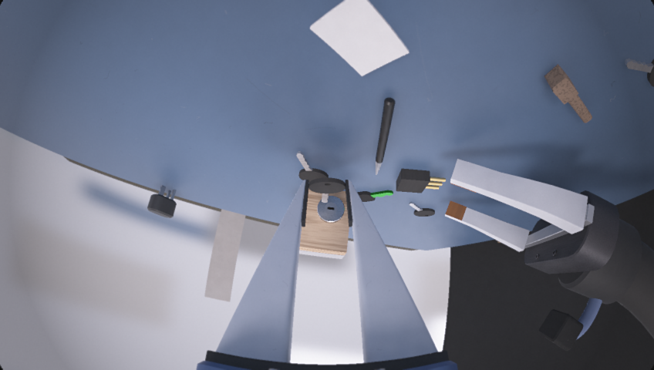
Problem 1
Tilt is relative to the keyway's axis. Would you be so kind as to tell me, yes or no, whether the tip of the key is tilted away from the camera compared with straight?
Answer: Yes

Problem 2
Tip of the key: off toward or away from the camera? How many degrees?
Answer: Away, 3°

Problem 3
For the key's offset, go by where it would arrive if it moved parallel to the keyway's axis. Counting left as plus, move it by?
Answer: -5 mm

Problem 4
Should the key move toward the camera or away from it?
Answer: toward

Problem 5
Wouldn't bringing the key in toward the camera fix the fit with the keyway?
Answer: Yes

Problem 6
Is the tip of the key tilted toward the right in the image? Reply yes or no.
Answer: no

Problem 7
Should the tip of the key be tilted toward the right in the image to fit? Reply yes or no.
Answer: yes

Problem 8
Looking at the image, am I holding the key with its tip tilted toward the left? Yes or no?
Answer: Yes
